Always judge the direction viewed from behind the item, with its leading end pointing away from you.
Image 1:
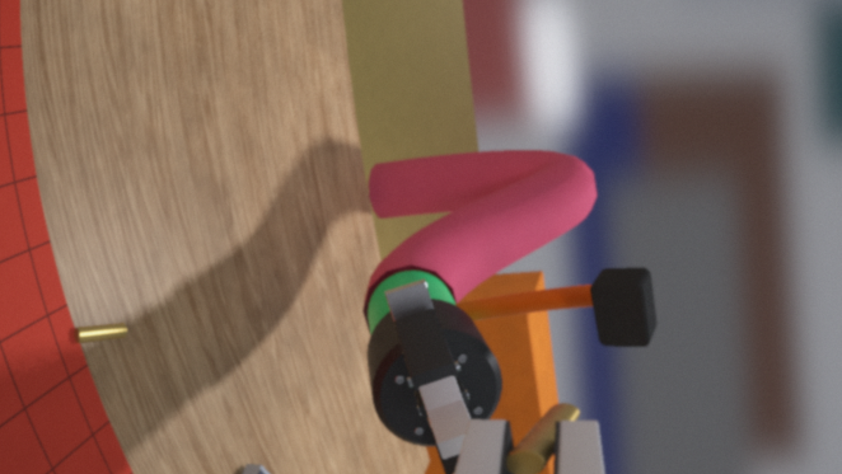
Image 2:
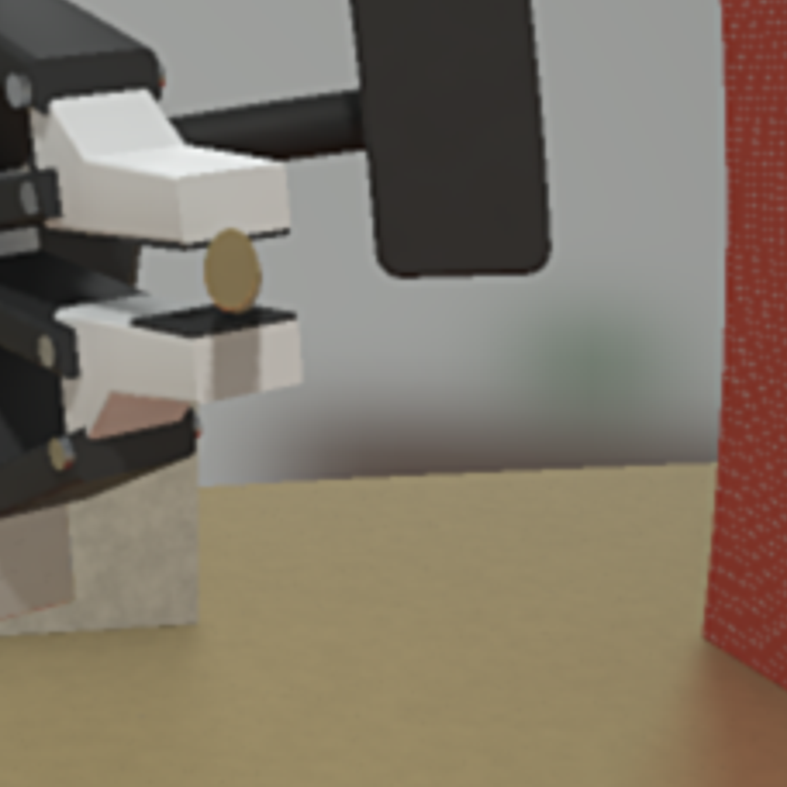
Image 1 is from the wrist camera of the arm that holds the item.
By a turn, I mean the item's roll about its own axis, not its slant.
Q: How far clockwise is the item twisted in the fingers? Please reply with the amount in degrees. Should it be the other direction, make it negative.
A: -8

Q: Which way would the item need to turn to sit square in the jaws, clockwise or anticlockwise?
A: Clockwise
